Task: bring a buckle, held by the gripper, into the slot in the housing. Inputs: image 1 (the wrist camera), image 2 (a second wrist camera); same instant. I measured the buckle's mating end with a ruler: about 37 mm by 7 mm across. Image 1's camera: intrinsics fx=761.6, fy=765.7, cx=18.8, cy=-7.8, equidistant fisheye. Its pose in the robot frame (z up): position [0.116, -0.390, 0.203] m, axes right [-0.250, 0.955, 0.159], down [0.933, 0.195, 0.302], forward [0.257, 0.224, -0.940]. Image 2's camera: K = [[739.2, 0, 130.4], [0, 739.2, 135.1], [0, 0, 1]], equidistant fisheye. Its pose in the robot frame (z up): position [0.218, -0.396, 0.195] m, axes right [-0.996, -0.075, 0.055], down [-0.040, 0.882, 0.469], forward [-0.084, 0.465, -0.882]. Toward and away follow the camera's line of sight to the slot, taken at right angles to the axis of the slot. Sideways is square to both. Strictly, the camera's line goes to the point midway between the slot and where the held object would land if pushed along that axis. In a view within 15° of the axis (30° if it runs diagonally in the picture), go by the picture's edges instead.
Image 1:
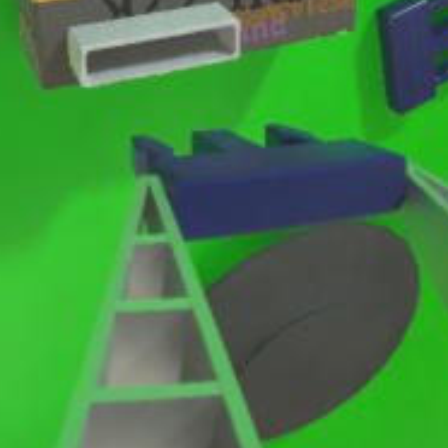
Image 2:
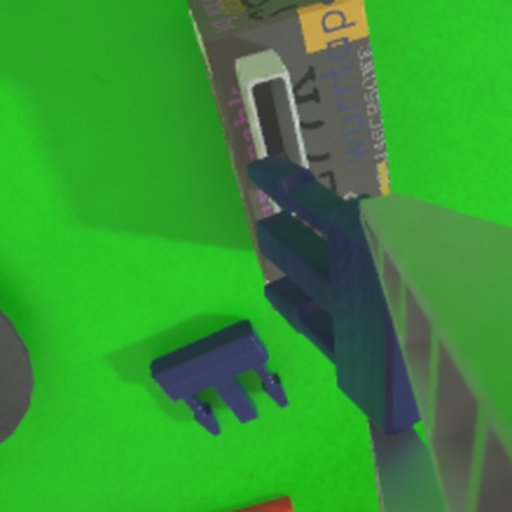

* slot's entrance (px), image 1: (163, 53)
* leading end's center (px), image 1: (208, 146)
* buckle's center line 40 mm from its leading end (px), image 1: (283, 189)
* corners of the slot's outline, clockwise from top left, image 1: (84, 51), (235, 24), (236, 54), (87, 83)
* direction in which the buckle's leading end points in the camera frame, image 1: [-0.07, 0.01, 1.00]
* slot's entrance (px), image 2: (283, 149)
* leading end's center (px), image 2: (271, 229)
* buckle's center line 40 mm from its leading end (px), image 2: (390, 328)
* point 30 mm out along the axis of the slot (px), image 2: (316, 220)
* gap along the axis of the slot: 28.9 mm
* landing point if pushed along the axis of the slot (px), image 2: (245, 160)
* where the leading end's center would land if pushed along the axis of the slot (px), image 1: (163, 89)
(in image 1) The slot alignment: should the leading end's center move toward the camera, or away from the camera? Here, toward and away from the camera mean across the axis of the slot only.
toward
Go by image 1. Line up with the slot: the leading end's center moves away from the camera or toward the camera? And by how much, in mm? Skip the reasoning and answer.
toward, 7.7 mm
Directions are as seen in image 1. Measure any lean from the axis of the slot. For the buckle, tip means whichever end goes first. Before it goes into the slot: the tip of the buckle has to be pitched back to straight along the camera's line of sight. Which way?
Toward the lens
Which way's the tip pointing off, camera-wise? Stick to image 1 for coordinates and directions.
Away from the camera.
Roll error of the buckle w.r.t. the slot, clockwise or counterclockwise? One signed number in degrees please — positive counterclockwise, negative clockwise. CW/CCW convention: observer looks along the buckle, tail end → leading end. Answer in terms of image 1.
-6
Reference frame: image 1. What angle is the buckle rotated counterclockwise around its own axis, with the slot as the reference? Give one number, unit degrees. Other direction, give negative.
-6
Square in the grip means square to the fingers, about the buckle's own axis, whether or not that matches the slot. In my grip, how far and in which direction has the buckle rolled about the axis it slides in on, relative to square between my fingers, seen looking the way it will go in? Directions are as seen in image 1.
2° counterclockwise
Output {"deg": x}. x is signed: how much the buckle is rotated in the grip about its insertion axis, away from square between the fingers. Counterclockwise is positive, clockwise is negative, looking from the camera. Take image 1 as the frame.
{"deg": 2}
